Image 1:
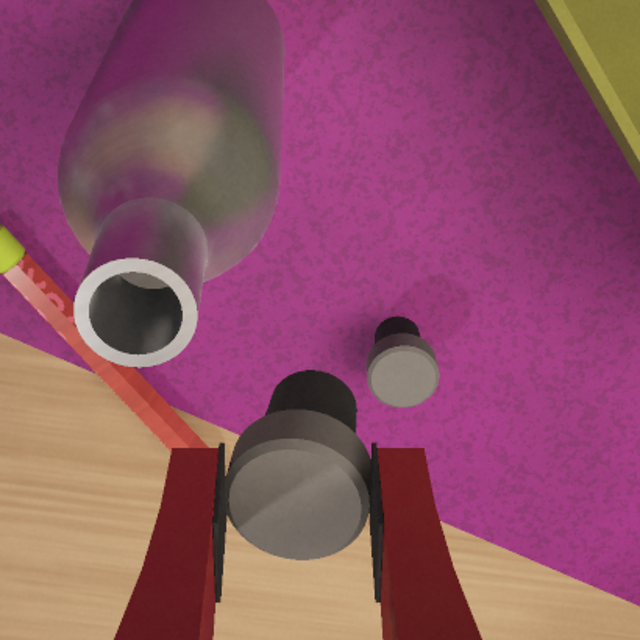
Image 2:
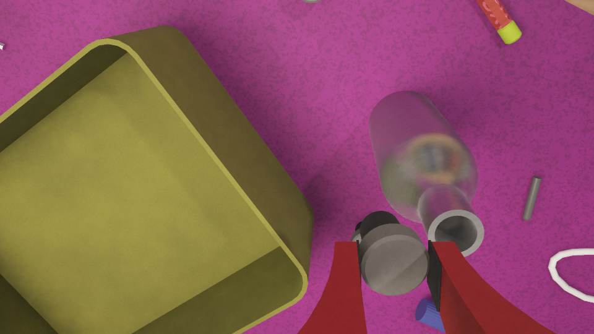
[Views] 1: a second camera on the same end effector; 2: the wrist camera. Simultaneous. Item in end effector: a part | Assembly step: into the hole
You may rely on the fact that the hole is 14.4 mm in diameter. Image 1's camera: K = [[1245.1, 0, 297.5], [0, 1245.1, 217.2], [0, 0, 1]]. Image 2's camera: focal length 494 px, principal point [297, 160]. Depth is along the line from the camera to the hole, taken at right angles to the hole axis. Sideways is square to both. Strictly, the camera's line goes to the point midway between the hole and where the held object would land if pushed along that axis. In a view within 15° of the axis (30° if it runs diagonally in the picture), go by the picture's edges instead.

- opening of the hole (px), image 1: [135, 313]
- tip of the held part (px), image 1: [313, 407]
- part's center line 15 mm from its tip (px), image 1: [302, 468]
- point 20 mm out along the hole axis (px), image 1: [118, 383]
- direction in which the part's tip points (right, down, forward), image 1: [0.12, -0.41, 0.91]
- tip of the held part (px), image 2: [379, 229]
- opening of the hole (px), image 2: [455, 234]
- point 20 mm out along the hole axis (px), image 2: [470, 265]
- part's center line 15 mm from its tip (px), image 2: [389, 252]
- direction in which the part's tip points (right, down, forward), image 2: [-0.04, -0.33, 0.94]
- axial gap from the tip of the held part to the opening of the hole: 13 mm
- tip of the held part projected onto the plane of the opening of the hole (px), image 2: [376, 211]
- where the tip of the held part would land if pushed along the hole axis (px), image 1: [312, 363]
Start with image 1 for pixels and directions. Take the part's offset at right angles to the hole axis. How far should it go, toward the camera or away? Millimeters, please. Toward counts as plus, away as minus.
+5 mm
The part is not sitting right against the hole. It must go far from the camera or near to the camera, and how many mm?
Near to the camera, by 5 mm.
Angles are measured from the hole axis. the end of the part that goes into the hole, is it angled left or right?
right
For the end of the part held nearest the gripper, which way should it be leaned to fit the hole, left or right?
right
